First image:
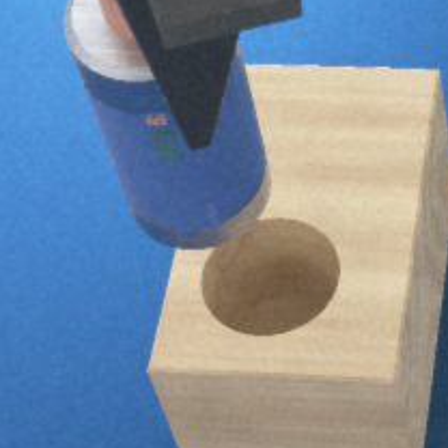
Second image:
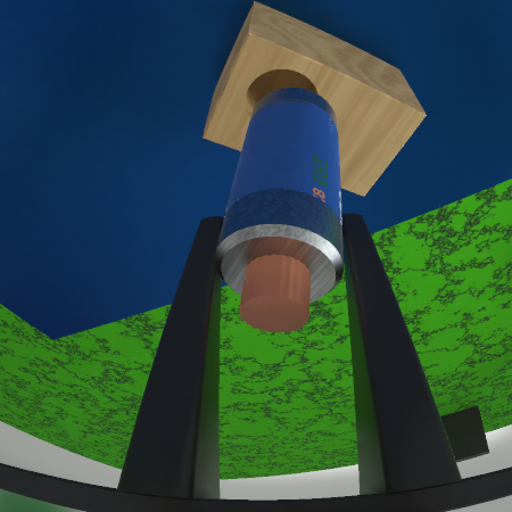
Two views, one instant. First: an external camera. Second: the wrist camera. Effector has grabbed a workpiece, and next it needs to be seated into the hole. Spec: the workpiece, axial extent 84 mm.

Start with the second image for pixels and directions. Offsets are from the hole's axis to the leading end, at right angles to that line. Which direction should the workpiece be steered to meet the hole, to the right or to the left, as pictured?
It should be steered to the left.
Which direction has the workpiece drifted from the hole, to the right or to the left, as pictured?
It has drifted to the right.
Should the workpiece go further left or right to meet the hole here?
left
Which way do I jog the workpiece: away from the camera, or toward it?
away
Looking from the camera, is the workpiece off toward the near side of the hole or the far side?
Near side
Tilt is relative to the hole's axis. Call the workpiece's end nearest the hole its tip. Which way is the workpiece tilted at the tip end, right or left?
Right
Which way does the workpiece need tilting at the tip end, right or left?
Left
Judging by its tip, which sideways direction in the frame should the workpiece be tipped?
Left
